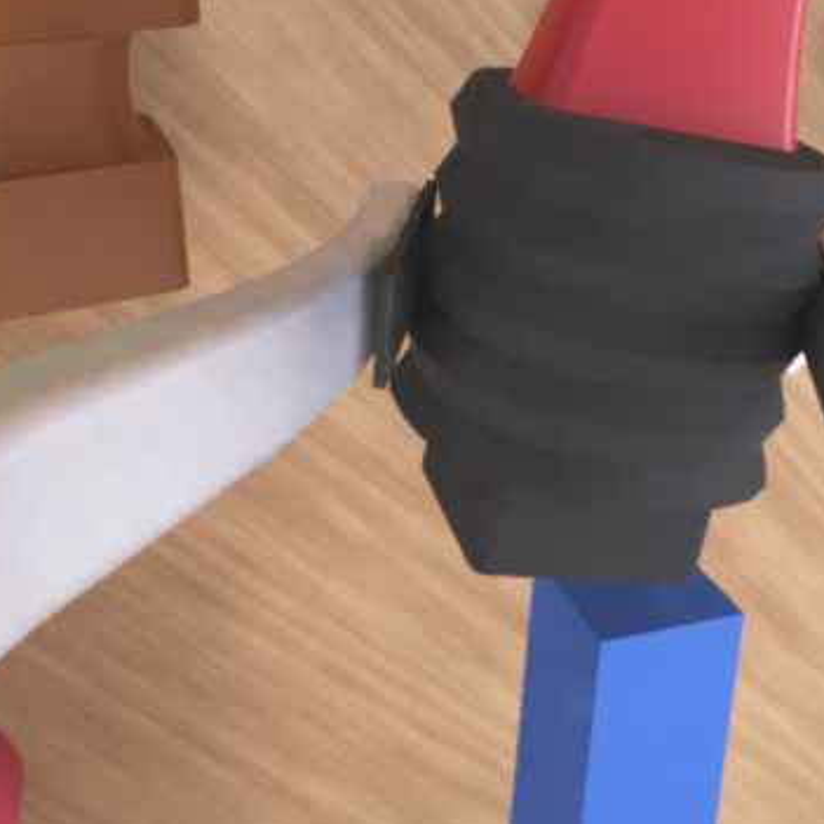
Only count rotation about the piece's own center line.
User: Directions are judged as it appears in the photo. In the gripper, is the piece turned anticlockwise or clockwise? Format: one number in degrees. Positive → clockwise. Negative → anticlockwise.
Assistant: -20.1
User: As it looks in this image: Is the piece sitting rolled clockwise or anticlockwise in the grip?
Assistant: anticlockwise
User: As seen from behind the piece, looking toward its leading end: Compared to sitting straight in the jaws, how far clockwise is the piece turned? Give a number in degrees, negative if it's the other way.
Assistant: -20.1
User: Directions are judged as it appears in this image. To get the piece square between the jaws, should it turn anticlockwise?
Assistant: no
